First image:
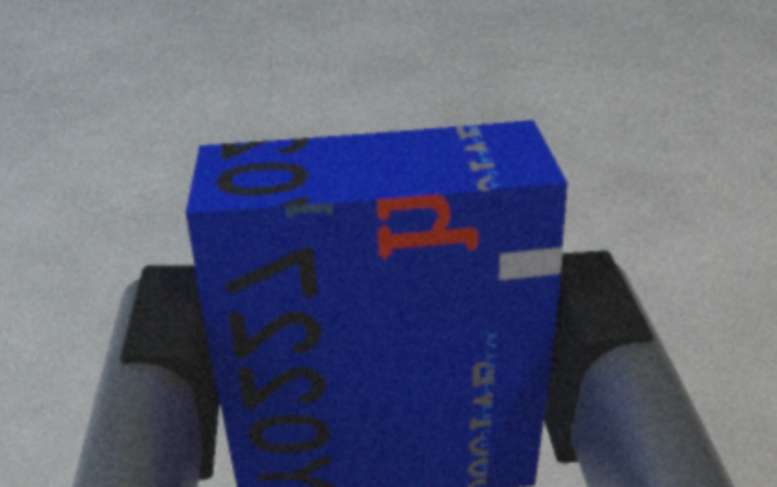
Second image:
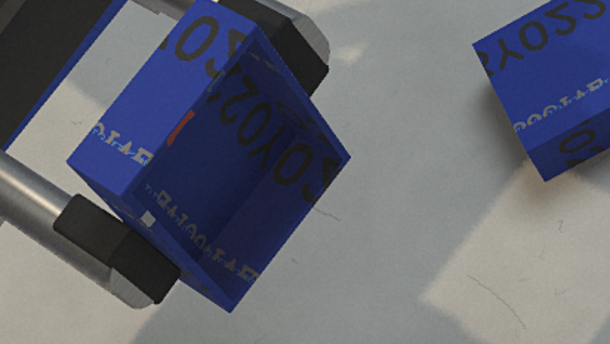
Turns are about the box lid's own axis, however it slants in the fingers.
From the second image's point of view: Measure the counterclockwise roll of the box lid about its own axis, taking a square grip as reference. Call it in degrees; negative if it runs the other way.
-3

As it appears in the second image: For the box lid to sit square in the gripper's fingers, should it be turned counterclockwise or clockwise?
counterclockwise

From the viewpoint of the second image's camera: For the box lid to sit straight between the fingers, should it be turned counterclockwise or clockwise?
counterclockwise

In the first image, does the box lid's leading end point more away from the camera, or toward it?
away

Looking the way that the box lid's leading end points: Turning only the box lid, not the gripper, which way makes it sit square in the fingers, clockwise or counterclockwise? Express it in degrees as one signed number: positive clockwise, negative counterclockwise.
3
